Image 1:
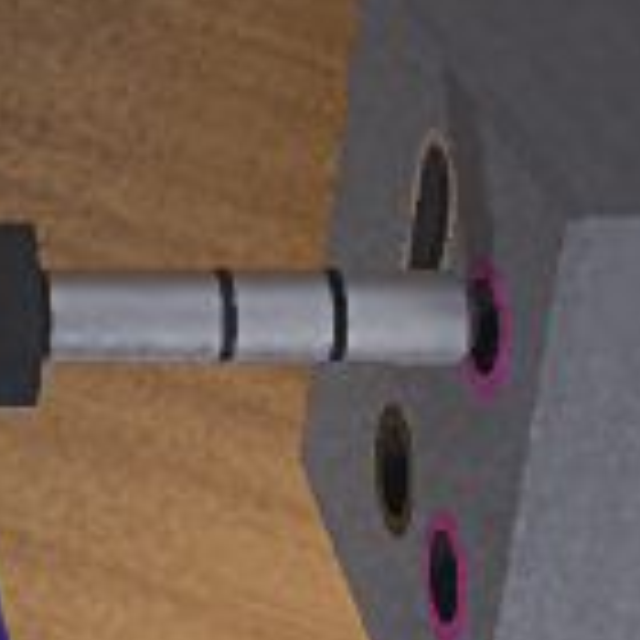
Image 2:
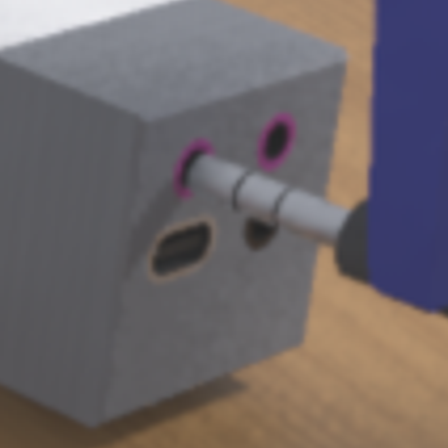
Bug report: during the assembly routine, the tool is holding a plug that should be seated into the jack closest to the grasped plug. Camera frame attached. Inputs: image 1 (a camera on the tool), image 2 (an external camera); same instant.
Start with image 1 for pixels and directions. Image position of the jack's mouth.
[483, 326]

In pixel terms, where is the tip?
[467, 315]

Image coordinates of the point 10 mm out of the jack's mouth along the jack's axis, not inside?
[338, 321]

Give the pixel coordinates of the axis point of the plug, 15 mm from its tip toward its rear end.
[249, 314]

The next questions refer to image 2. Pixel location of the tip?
[196, 172]

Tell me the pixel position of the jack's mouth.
[193, 168]

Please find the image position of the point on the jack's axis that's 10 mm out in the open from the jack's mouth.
[245, 190]

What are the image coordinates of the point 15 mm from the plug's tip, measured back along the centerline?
[276, 204]

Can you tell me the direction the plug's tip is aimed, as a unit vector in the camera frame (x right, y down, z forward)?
[-0.77, -0.28, 0.58]

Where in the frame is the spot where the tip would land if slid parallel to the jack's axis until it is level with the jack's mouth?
[190, 169]

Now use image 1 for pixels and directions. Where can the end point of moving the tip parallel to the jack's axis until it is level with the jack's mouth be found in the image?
[485, 316]

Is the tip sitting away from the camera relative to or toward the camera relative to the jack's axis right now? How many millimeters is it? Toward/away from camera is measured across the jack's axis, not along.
0.4 mm toward

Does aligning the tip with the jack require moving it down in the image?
Yes

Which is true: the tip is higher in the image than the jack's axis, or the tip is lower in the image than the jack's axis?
Higher

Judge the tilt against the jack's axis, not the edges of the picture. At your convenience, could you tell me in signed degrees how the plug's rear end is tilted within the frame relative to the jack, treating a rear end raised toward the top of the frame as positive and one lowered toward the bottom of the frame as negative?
-2°

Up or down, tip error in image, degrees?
Up 2°
